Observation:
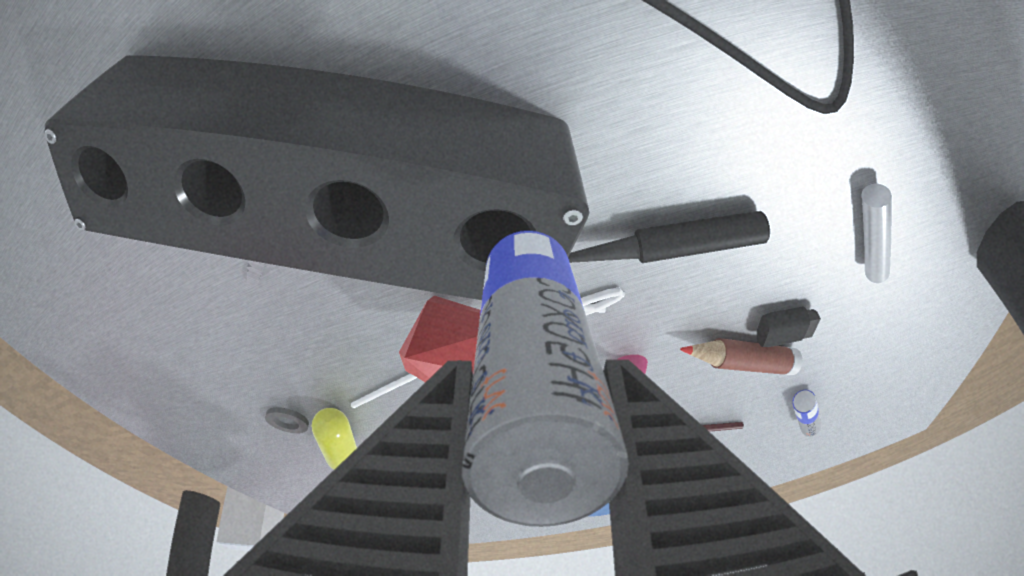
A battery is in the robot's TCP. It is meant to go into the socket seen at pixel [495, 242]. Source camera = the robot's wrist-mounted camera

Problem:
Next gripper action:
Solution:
Tilt the battery's rear end 24 degrees to the far side, pivoting on its tip. Shift the battery 8.7 mm left and 14.3 mm to the far side. Then slide it straight in.

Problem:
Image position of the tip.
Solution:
(527, 270)

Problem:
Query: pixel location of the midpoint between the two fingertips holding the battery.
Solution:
(537, 378)

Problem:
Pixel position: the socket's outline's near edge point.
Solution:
(493, 214)

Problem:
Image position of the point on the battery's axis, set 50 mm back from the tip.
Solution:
(538, 387)

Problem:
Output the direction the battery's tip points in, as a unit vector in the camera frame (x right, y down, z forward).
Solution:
[0.00, -0.40, 0.92]

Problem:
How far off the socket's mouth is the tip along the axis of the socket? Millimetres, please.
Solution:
26.5 mm

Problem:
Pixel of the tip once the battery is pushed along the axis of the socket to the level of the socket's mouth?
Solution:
(523, 205)

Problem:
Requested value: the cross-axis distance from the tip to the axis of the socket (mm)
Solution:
16.7 mm
